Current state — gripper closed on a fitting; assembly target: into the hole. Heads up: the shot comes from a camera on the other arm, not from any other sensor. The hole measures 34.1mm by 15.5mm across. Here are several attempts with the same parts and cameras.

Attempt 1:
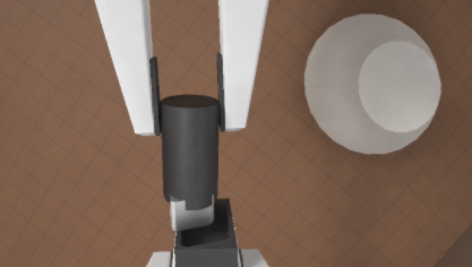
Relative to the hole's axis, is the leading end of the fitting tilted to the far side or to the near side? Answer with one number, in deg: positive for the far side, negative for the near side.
-1
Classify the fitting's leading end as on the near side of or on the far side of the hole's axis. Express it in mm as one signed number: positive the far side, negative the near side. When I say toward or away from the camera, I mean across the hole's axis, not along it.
4.8
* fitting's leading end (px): (190, 210)
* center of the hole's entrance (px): (205, 220)
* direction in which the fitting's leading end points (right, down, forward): [-0.01, 0.92, 0.39]

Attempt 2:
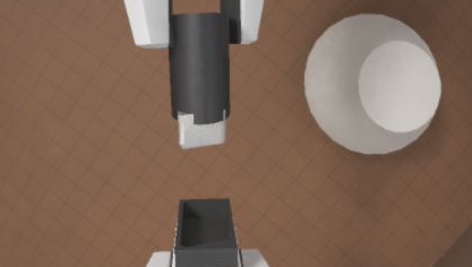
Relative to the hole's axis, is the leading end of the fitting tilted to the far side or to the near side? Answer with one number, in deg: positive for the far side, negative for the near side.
2
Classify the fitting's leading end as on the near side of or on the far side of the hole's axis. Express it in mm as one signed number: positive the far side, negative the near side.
4.8
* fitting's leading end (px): (201, 133)
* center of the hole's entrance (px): (205, 220)
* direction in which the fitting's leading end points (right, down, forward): [0.03, 0.90, 0.44]

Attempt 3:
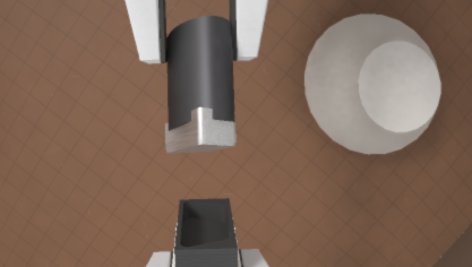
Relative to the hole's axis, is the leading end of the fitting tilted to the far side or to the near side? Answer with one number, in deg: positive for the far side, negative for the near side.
-21
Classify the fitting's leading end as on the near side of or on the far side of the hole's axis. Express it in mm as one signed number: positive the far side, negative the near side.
-0.6
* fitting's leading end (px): (200, 149)
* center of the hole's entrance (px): (205, 220)
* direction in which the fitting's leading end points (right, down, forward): [0.03, 1.00, 0.07]

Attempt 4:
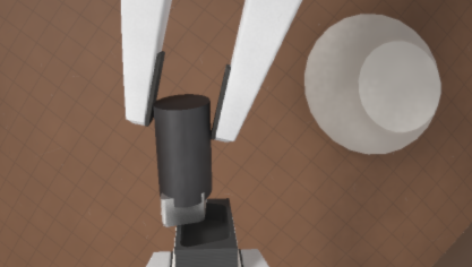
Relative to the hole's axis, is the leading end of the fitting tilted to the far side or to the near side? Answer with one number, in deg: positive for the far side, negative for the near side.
0
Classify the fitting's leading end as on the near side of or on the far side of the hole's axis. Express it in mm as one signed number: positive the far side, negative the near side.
10.0
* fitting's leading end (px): (187, 207)
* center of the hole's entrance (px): (205, 220)
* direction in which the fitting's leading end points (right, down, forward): [0.03, 0.91, 0.42]

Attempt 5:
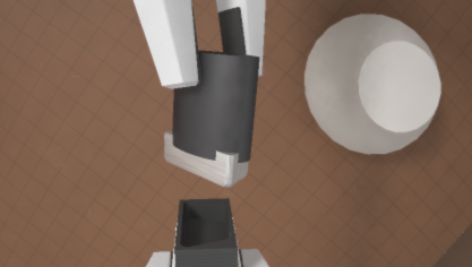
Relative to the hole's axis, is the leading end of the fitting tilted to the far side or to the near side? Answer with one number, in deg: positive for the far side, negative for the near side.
0
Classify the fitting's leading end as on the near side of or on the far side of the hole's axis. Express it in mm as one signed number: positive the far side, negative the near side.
3.8
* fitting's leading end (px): (207, 169)
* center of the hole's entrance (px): (205, 220)
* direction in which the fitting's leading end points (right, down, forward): [-0.06, 0.91, 0.41]

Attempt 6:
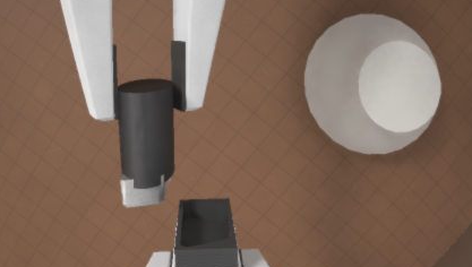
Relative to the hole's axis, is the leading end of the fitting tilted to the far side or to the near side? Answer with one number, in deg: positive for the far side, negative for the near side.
2
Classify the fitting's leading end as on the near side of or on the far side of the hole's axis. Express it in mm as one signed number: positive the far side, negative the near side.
15.5
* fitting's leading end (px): (149, 189)
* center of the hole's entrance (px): (205, 220)
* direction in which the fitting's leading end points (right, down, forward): [-0.01, 0.90, 0.44]

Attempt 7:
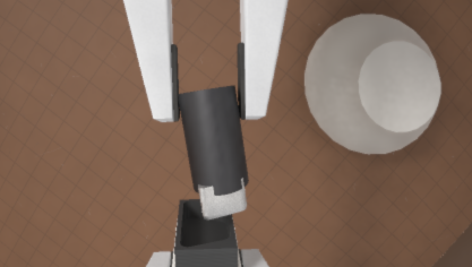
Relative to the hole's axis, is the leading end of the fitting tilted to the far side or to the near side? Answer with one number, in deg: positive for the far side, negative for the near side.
-8
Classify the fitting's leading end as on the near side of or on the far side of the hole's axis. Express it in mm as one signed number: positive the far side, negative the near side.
2.1
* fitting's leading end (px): (224, 202)
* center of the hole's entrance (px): (205, 220)
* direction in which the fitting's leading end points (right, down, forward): [0.16, 0.94, 0.29]

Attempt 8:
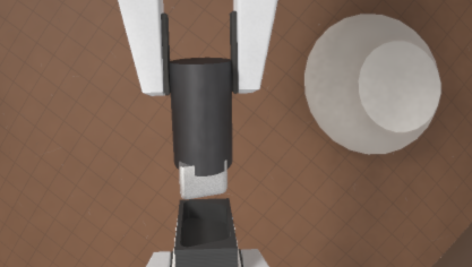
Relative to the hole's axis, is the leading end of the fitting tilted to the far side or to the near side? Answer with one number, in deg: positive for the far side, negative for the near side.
0
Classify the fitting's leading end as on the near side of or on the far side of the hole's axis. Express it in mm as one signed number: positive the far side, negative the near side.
0.0
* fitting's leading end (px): (203, 179)
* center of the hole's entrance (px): (205, 220)
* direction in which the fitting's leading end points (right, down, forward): [0.03, 0.91, 0.42]
